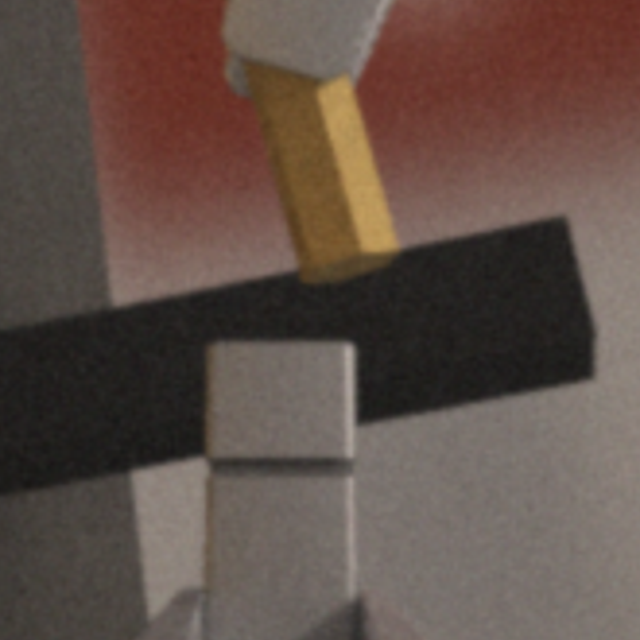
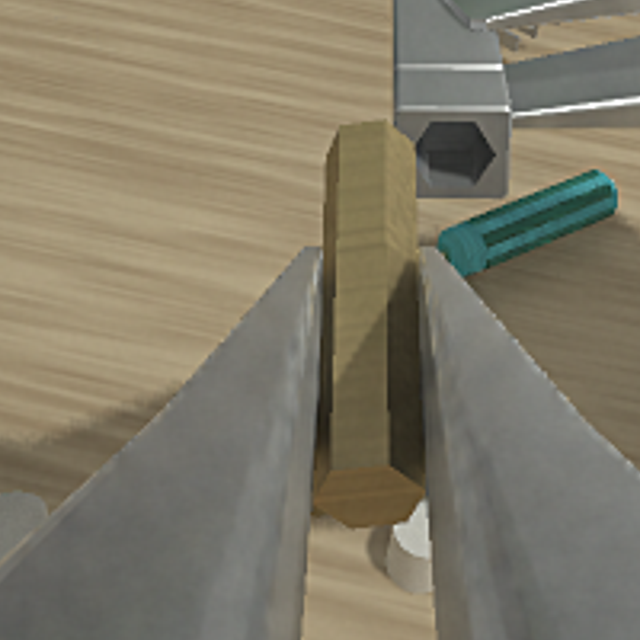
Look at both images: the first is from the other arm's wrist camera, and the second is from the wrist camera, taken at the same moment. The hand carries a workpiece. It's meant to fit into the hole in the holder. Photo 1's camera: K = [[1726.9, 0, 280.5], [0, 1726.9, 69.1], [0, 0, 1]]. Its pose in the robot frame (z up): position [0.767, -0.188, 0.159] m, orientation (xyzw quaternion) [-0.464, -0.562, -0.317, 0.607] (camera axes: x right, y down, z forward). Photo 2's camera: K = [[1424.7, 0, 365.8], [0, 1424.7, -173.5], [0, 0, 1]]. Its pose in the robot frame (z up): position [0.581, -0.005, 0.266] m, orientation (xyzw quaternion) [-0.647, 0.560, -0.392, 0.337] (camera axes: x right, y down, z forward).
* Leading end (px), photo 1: (350, 267)
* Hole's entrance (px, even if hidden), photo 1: (281, 356)
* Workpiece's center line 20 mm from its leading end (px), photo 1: (301, 93)
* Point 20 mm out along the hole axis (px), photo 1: (281, 159)
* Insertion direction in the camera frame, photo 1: [0.00, 0.94, -0.34]
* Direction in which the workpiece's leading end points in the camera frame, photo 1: [0.26, 0.91, -0.33]
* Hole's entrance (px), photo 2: (452, 154)
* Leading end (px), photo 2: (370, 150)
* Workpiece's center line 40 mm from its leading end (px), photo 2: (369, 447)
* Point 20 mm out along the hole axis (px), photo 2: (460, 244)
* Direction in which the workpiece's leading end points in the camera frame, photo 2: [0.00, -0.54, 0.84]
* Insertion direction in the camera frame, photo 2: [0.01, -0.31, 0.95]
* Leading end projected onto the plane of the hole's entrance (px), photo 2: (370, 104)
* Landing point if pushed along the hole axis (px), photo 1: (352, 375)
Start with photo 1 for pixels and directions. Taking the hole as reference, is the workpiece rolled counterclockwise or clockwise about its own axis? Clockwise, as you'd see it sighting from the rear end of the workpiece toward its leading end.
Counterclockwise
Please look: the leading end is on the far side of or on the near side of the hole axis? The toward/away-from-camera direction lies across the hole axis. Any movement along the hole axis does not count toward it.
Far side
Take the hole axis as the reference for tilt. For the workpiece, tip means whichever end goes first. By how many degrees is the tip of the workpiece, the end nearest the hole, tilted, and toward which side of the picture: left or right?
14.8° to the right
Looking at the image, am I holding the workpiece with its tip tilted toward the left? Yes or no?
No
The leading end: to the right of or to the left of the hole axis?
Right
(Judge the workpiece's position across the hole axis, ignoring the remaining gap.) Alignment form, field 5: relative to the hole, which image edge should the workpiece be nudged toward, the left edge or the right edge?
Left edge
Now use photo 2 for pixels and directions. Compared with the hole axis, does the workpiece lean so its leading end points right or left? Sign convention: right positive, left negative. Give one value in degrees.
+0.4
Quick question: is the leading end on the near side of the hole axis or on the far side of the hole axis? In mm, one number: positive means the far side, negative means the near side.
-7.9
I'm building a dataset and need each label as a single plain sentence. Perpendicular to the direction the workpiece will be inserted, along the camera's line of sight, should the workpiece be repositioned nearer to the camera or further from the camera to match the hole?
It should be repositioned further from the camera.
